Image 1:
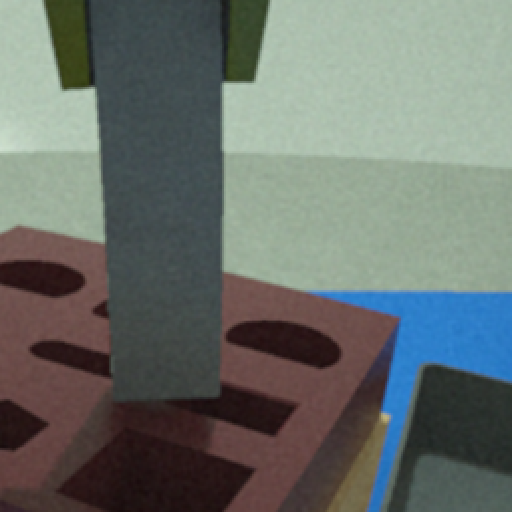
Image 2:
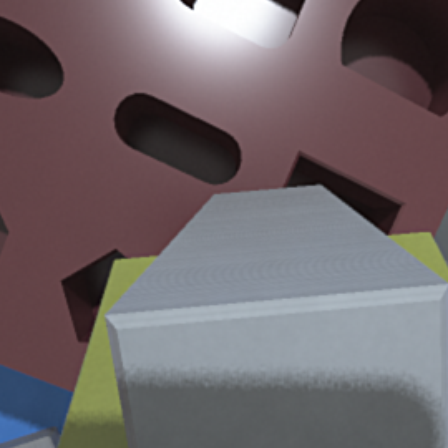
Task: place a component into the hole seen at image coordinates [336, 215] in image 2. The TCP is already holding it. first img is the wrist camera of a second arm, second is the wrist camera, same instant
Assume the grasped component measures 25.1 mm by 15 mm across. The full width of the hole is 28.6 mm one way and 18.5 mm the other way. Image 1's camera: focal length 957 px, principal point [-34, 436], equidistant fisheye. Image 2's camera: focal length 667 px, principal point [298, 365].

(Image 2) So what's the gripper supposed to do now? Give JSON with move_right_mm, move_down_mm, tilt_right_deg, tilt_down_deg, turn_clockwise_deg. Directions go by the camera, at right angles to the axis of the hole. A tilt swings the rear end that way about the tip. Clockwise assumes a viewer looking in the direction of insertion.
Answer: {"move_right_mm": 17.0, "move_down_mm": -1.6, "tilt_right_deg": 5, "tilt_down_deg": -7, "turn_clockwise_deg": 30}
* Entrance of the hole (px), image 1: [231, 402]
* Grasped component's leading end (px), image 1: [164, 384]
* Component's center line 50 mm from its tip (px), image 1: [160, 190]
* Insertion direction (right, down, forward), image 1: [0.01, 0.86, 0.51]
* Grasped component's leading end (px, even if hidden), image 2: [270, 221]
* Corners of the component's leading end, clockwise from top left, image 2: [218, 197], [317, 189], [320, 244], [225, 253]
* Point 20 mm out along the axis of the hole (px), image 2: [354, 213]
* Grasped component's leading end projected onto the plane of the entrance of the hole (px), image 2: [268, 221]
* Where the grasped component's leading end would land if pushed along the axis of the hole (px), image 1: [162, 399]
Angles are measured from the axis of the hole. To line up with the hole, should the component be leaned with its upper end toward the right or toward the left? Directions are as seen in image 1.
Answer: Its upper end should be leaned toward the right.
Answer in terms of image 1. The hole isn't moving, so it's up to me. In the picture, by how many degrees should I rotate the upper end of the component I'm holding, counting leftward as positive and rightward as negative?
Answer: -5°
